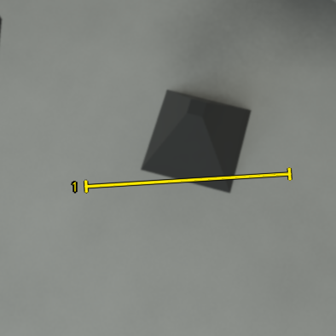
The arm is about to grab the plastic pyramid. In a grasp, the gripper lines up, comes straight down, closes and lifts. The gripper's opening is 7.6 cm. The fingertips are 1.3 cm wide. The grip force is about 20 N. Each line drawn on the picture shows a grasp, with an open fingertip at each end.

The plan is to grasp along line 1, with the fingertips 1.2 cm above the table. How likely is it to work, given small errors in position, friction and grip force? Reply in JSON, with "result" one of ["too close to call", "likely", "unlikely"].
{"result": "unlikely"}
